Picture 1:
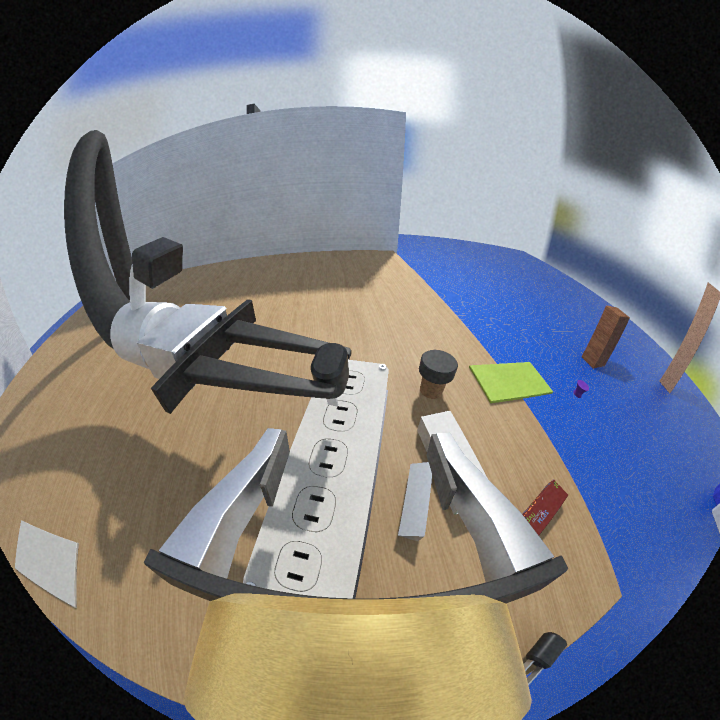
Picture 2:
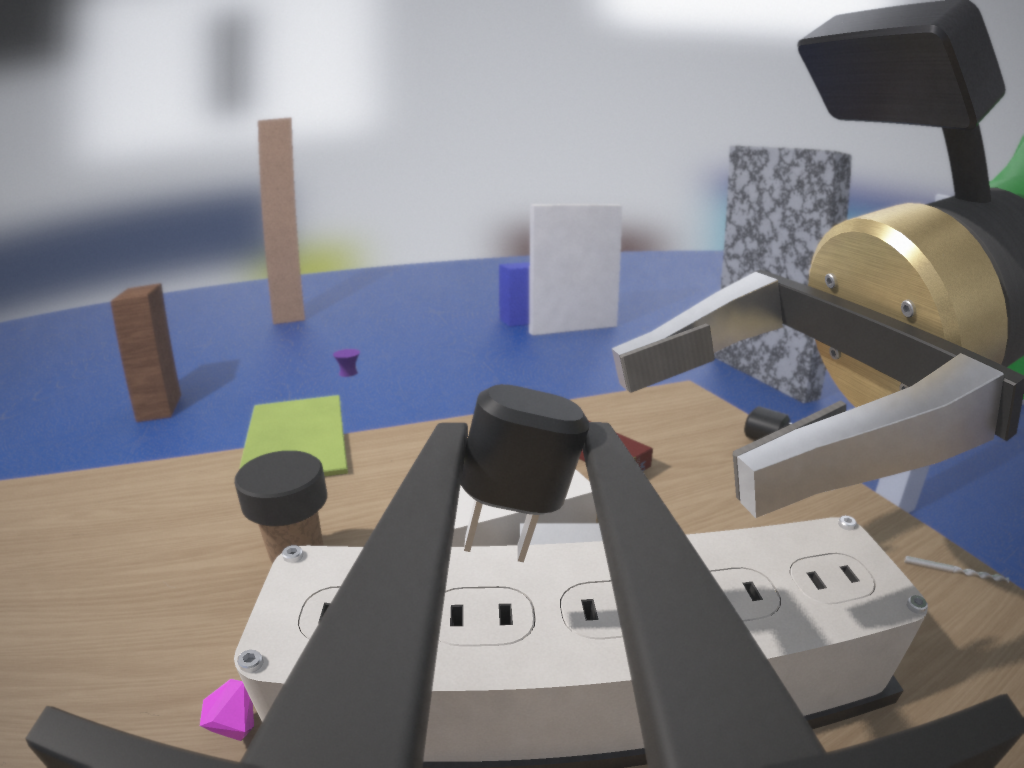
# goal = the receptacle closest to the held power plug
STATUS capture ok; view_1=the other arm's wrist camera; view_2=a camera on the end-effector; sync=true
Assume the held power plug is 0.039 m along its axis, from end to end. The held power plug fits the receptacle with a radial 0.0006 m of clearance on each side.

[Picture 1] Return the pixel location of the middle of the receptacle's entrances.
(340, 415)

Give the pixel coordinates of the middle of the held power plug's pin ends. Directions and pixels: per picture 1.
(335, 396)

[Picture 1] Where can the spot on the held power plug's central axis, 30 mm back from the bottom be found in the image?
(330, 368)

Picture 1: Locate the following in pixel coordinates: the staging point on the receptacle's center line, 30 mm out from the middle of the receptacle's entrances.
(339, 384)

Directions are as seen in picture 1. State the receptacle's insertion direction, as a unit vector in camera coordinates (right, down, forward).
[-0.03, 0.78, 0.62]

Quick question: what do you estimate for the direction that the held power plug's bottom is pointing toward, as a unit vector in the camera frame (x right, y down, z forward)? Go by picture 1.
[0.02, 0.62, 0.79]

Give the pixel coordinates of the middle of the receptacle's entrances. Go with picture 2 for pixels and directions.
(481, 614)

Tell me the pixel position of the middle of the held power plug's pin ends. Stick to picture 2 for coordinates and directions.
(493, 549)

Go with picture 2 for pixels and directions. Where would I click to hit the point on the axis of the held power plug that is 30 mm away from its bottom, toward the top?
(525, 440)

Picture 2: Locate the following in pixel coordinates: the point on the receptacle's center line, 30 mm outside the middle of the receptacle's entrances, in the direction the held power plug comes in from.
(477, 523)

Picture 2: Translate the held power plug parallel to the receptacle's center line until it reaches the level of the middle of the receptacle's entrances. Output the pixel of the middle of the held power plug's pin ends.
(495, 618)

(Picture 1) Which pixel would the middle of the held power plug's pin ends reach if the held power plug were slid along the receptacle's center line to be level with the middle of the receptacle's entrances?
(337, 418)

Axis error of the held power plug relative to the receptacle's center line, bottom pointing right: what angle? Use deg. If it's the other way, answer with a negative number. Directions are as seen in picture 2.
-14

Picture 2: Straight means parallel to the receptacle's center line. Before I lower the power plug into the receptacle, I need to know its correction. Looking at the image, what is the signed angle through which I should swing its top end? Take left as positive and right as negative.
14°

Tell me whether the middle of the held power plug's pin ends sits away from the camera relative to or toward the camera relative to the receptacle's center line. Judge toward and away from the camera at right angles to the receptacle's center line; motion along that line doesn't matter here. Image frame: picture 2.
toward

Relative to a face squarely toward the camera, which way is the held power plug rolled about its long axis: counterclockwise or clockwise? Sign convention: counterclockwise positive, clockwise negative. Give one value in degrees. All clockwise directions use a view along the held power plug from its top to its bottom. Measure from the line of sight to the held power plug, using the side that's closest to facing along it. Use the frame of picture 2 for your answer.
8

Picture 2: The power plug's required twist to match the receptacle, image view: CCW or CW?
CCW

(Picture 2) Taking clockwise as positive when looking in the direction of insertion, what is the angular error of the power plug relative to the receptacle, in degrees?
3°

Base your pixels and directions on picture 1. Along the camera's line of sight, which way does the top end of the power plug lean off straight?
Toward the camera
